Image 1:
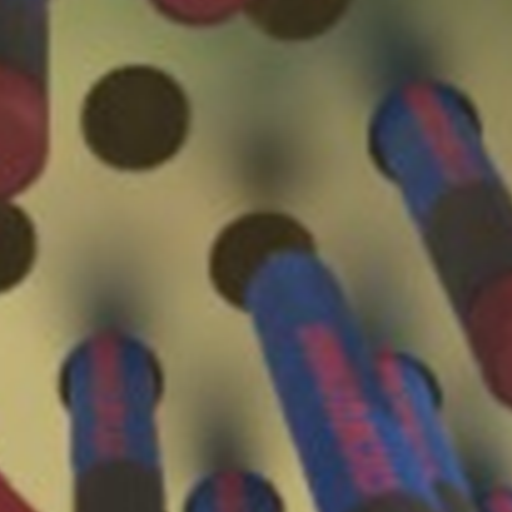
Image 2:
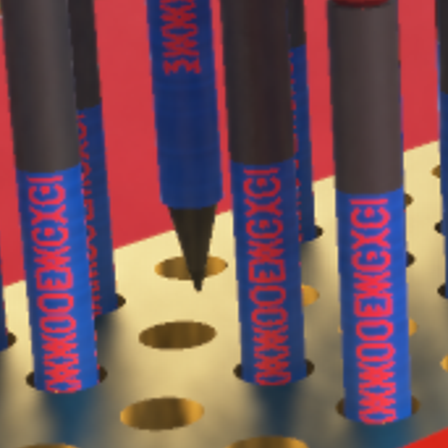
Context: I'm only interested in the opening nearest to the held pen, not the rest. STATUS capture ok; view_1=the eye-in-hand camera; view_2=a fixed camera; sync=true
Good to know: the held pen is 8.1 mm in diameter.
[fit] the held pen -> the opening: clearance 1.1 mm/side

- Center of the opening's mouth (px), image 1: [263, 263]
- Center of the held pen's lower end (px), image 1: [275, 251]
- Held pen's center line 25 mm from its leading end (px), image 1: [312, 346]
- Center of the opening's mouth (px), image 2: [177, 335]
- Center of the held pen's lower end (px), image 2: [198, 290]
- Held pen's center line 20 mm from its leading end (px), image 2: [188, 145]
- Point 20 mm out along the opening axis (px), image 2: [167, 190]
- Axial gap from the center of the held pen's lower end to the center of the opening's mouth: 6.2 mm
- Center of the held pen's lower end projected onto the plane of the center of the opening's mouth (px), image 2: [201, 335]
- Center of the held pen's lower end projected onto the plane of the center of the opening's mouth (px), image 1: [269, 231]

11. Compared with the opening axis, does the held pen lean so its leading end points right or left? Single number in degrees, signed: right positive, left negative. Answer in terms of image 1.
-2

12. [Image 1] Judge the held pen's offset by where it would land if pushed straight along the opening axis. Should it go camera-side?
No.

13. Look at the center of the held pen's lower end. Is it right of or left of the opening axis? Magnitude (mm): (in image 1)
1.3 mm right
